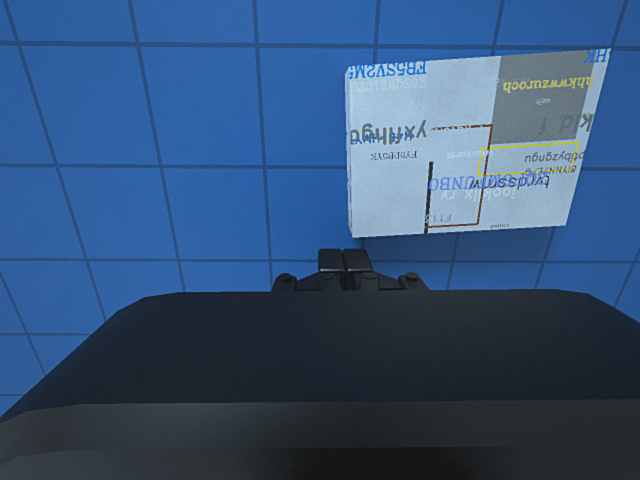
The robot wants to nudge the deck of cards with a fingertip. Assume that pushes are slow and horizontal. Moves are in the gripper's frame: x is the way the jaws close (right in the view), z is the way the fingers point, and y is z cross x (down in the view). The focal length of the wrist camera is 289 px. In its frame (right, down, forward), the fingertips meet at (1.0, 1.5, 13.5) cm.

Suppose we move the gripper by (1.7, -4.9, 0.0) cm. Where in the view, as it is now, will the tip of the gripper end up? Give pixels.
(386, 164)

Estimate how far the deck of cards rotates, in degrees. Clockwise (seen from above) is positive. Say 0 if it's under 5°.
33
